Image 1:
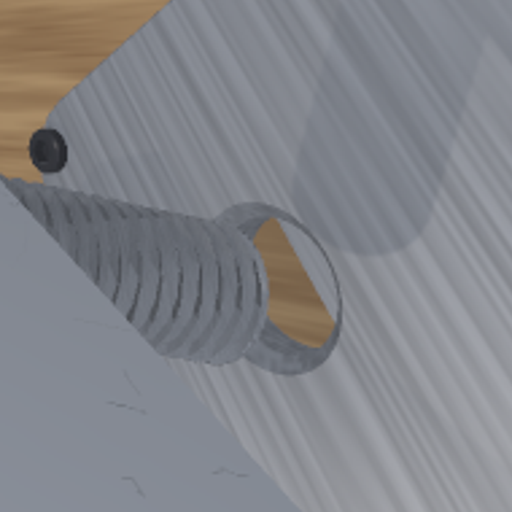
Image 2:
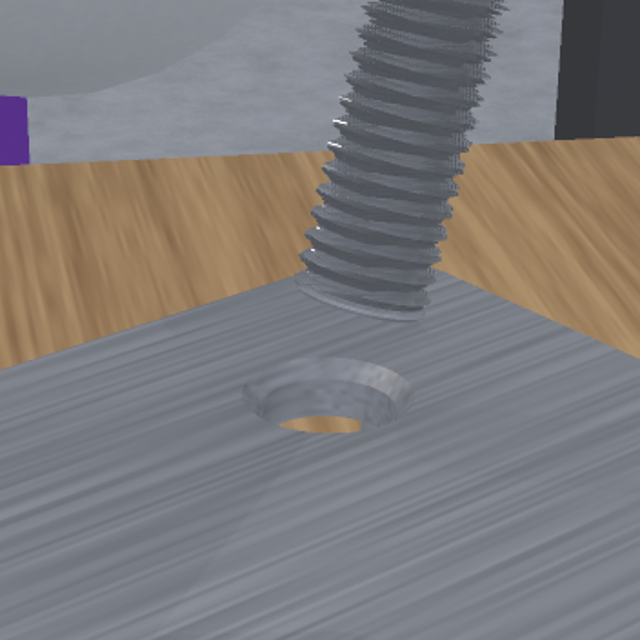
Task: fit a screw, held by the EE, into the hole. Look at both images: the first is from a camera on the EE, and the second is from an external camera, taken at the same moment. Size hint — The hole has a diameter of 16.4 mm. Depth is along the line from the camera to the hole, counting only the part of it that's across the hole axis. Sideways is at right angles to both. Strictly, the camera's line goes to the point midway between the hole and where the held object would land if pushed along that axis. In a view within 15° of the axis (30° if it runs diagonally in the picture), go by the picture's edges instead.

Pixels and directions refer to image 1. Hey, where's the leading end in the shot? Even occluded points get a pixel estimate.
(220, 292)
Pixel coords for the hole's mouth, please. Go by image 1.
(266, 287)
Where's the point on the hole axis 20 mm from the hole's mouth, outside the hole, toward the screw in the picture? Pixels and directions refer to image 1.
(147, 312)
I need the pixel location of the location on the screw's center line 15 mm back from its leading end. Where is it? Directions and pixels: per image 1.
(109, 272)
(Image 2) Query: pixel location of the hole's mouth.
(328, 394)
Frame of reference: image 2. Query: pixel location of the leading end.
(358, 301)
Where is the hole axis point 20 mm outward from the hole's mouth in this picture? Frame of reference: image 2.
(331, 235)
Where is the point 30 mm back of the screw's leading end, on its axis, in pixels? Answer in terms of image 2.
(426, 40)
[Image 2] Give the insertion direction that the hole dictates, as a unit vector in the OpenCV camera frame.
[-0.04, 0.87, 0.50]
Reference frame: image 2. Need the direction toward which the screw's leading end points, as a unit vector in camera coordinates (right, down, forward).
[-0.26, 0.92, 0.30]
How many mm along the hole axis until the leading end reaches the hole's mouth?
14.1 mm
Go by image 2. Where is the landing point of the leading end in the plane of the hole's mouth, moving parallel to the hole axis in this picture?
(355, 413)
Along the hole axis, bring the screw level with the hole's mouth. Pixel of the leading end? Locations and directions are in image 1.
(303, 275)
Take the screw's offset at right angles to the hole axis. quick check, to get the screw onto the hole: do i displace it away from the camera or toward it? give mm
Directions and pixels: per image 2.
away from the camera, 4.9 mm
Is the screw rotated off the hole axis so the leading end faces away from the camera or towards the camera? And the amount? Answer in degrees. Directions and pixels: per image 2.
towards, 11°
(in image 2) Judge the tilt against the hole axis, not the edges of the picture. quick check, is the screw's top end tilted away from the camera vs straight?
yes
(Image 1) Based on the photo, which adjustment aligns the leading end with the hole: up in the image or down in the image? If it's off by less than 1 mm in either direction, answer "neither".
neither
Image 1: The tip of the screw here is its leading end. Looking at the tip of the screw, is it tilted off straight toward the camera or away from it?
Toward
